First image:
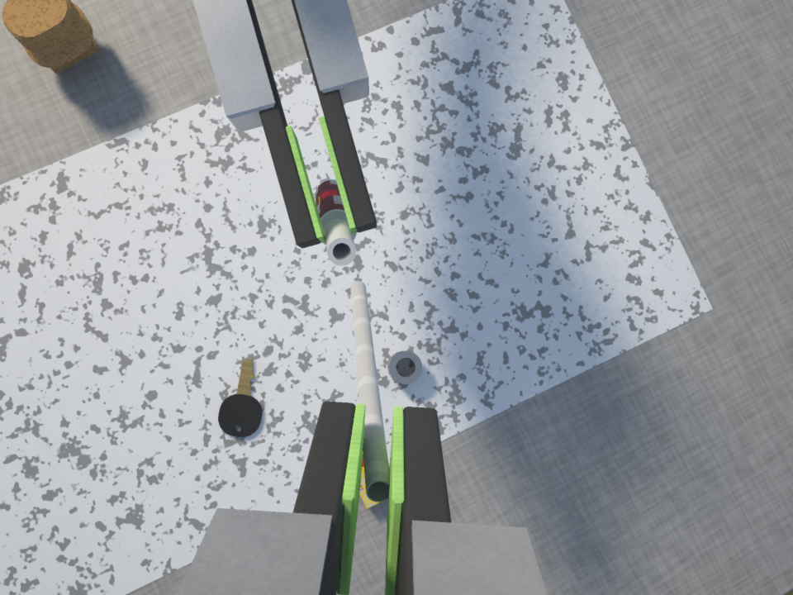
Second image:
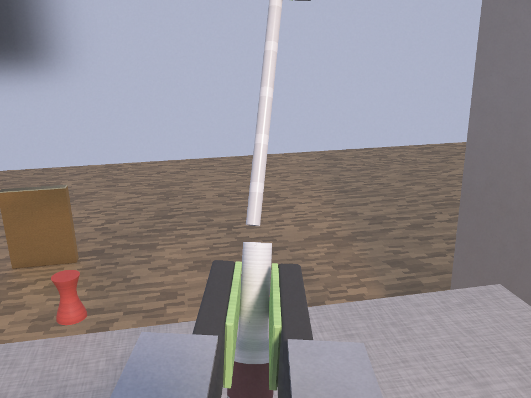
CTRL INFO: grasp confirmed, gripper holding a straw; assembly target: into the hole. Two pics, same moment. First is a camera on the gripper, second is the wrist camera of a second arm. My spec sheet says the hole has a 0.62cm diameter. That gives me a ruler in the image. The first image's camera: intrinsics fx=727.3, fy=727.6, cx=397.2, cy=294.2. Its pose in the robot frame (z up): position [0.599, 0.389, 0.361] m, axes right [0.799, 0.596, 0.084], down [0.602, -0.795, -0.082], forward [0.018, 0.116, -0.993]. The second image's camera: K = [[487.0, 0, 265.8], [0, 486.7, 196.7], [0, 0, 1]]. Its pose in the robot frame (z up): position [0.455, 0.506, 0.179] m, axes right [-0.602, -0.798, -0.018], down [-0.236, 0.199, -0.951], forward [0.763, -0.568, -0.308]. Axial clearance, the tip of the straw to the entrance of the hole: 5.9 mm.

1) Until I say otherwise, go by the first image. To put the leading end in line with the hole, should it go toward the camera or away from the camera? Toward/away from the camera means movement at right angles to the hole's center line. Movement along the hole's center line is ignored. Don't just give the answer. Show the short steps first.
The first image: leading end at (358, 288), hole at (341, 251)
The second image: leading end at (252, 225), hole at (257, 242)
Let g be the gap along the axis, d the offset away from the first image's camera, and s the offset to the right in the first image
s ≈ 2.9 mm
In the first image it looks 13.2 mm out along the axis: 0.24 g + 0.97 d - 0.02 s = 13.2
In the second image it looks 6.2 mm out along the axis: 1.0 g + 0.03 d = 6.2
Solving: g = 5.8 mm, d = 12.2 mm
So: toward
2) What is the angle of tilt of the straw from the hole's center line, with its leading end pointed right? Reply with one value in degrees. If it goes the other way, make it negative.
3
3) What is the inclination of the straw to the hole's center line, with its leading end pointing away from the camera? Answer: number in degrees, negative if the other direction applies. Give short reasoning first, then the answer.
Leading end at (358, 288)
50 mm back along its center line: (365, 354)
If it were straight, that would be at (370, 340)
The difference has a component of 13.1 px away from the camera
At about 3.38 px/mm, that's 13.1 / 3.38 = 3.9 mm
Its rear end leans asin(3.9 / 50) = 4° that way, so its leading end points toward the camera
So: -4
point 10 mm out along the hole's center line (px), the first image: (343, 259)
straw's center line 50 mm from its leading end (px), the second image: (266, 94)
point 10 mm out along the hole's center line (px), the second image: (259, 213)
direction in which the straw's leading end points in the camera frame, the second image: [-0.10, 0.99, -0.14]
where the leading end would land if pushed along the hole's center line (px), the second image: (252, 241)
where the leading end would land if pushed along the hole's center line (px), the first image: (357, 283)
